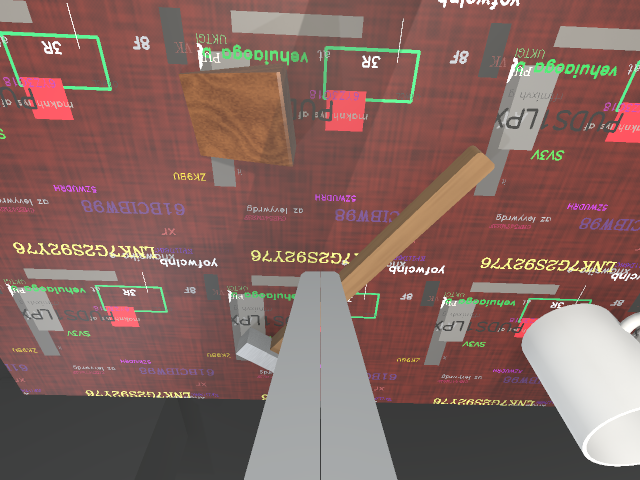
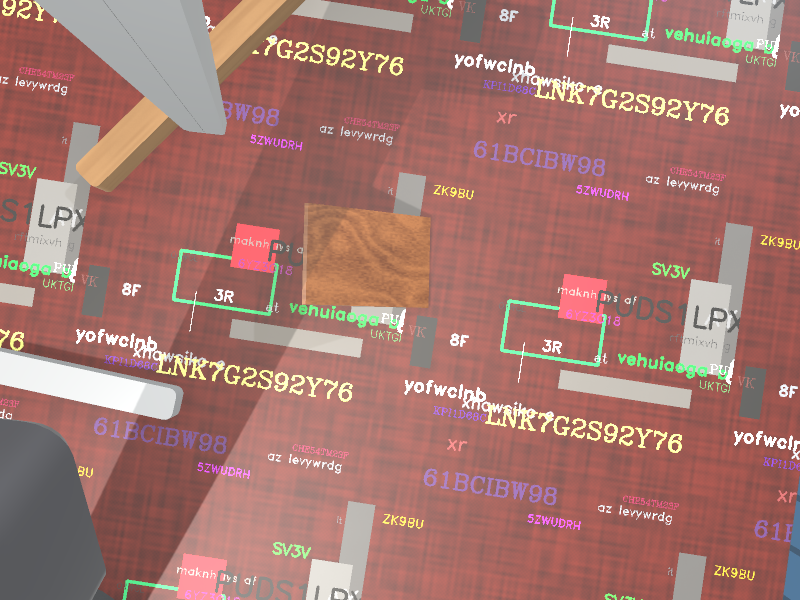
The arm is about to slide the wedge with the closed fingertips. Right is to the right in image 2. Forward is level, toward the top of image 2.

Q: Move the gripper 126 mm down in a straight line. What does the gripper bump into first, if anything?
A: Nothing
